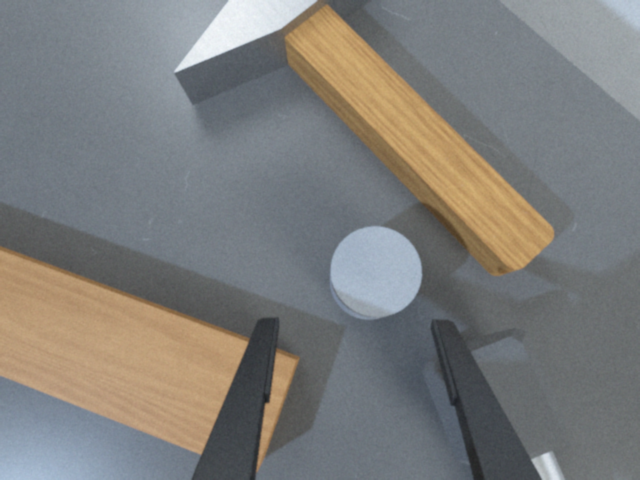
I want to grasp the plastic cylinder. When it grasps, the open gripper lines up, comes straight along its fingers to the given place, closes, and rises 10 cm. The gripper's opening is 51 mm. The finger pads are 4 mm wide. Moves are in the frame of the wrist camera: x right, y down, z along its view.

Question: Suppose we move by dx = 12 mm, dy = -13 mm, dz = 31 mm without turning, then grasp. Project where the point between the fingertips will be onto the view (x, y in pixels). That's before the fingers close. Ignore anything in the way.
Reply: (378, 275)

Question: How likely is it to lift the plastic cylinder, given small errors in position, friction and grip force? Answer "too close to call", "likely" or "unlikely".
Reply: likely

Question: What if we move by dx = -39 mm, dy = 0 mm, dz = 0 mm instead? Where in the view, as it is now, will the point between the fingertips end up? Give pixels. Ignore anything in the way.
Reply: (239, 322)

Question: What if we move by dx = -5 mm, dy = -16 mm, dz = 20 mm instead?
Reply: (336, 271)

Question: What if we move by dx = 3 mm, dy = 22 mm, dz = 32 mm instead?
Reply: (355, 363)

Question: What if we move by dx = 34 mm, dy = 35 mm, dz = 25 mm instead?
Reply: (437, 399)

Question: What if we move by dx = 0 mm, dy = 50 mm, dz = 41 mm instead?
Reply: (347, 421)

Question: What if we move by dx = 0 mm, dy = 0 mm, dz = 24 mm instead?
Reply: (349, 311)

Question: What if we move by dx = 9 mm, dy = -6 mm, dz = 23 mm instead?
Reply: (373, 295)
